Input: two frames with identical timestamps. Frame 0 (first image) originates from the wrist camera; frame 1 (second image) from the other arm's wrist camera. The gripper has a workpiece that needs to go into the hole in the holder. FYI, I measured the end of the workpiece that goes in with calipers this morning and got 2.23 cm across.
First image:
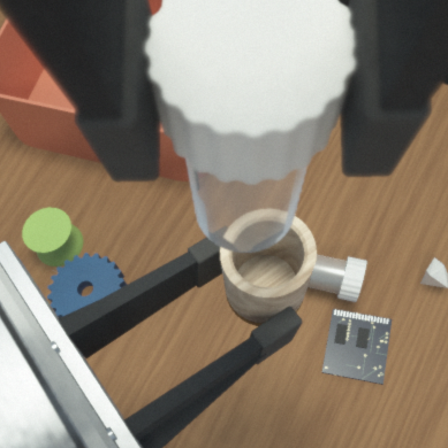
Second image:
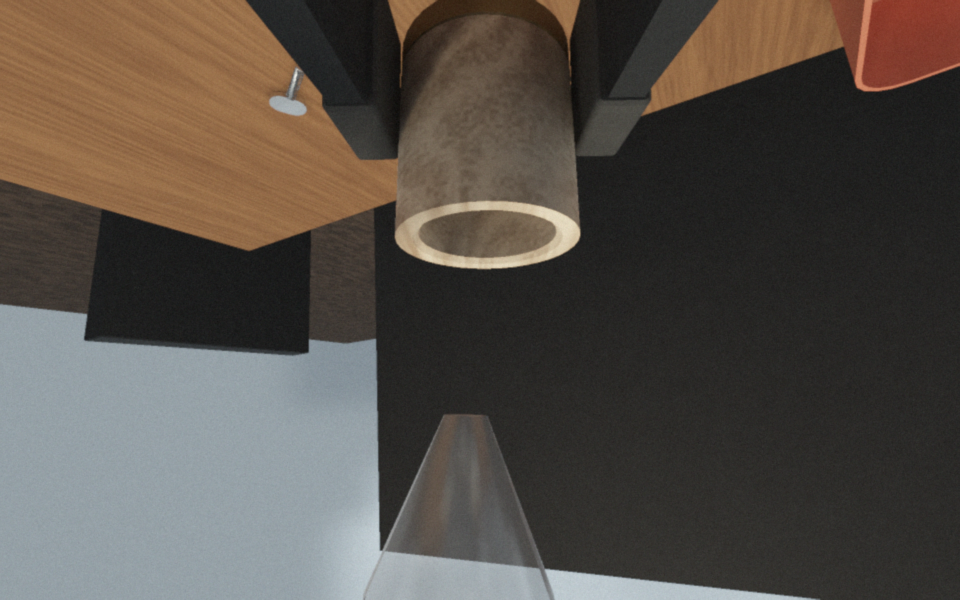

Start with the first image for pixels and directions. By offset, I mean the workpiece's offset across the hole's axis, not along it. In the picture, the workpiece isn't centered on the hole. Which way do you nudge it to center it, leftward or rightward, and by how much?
Rightward, 7 mm
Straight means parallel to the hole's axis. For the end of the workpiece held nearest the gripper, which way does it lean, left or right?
right
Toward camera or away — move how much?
9 mm away from the camera.
